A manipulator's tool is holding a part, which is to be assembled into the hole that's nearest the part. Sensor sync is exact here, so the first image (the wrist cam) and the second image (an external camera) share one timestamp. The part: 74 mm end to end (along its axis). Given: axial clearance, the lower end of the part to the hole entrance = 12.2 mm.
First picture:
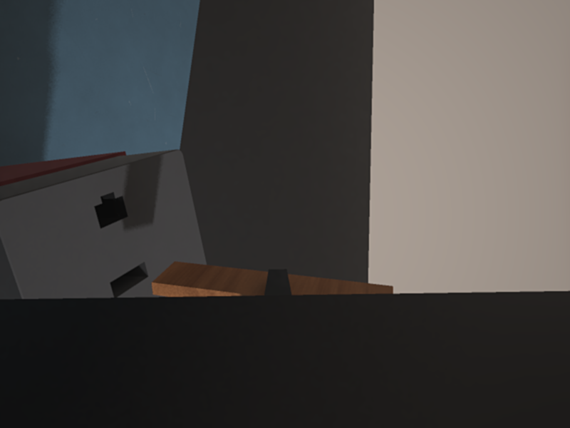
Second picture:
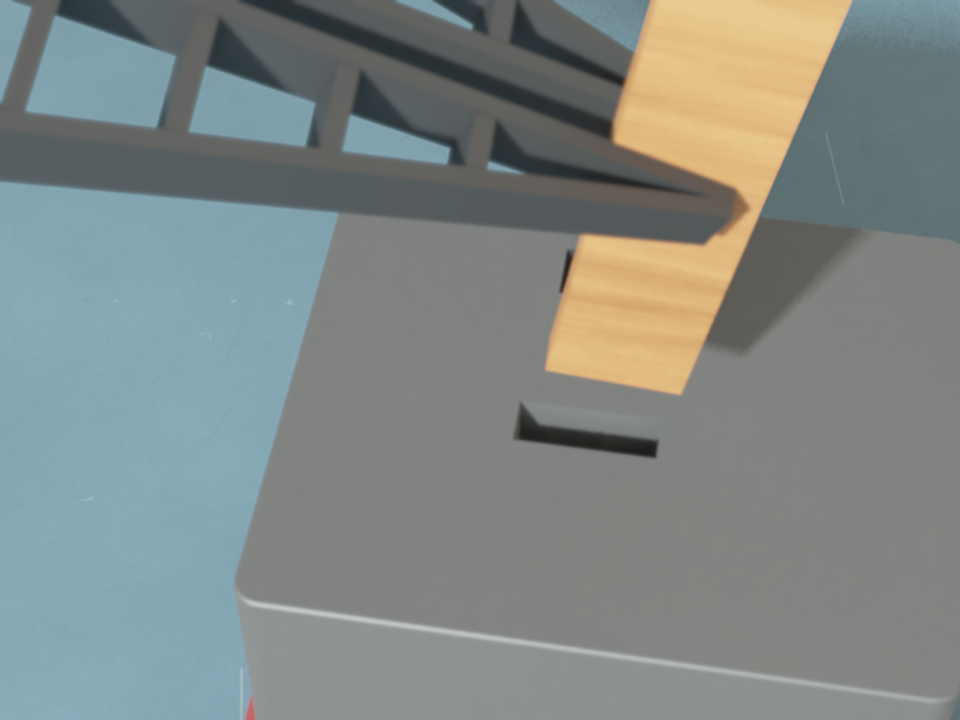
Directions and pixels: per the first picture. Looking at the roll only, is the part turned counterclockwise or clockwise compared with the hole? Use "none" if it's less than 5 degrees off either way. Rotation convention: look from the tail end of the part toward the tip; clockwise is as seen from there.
none
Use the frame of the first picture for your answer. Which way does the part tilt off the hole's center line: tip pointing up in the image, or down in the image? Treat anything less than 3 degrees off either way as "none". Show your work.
Tip at [163, 277]
30 mm back along its center line: [249, 287]
If it were straight, that would be at [242, 279]
The difference has a component of 8.0 px down in the image
At about 3.28 px/mm, that's 8.0 / 3.28 = 2.4 mm
Its tail end leans asin(2.4 / 30) = 5° that way, so its tip points up in the image
=> Up
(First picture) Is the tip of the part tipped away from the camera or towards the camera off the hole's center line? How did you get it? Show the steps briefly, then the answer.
Tip at [163, 277]
30 mm back along its center line: [249, 287]
If it were straight, that would be at [242, 279]
The difference has a component of 9.3 px away from the camera
At about 1.56 px/mm, that's 9.3 / 1.56 = 6.0 mm
Its tail end leans asin(6.0 / 30) = 12° that way, so its tip points towards the camera
=> Towards
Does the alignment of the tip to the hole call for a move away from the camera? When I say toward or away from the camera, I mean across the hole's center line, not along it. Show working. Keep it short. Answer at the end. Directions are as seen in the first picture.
The first picture: tip at [163, 277], hole at [130, 279]
The second picture: tip at [614, 366], hole at [587, 429]
Let g be the gap along the axis, d the offset away from the first picture's camera, and s the offset downward in the first picture
s ≈ -1.2 mm
In the first picture it looks 10.4 mm out along the axis: 0.73 g + 0.69 d = 10.4
In the second picture it looks 7.3 mm out along the axis: 0.61 g - 0.41 d - 0.68 s = 7.3
Solving: g = 12.1 mm, d = 2.2 mm
=> No
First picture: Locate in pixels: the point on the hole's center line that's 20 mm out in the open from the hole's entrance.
[178, 281]
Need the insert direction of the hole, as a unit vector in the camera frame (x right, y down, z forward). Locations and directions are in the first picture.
[-0.92, 0.03, 0.40]
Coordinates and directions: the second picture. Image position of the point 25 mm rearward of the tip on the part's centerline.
[657, 248]
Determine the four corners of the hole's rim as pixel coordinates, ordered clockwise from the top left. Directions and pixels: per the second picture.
[520, 400], [661, 419], [656, 458], [512, 439]
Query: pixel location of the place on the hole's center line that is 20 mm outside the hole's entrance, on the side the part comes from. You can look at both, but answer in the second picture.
[595, 317]
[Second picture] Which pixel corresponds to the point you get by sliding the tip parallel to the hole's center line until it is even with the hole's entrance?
[609, 432]
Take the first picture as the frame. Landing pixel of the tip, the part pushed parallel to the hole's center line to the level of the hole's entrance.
[135, 276]
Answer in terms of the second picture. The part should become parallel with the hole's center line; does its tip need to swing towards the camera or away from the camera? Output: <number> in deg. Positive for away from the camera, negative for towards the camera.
-10
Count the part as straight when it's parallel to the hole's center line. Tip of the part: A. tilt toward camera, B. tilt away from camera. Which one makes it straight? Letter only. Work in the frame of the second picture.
A
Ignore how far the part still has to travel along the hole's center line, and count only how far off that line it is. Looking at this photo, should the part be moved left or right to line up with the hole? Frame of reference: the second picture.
It should be moved left.
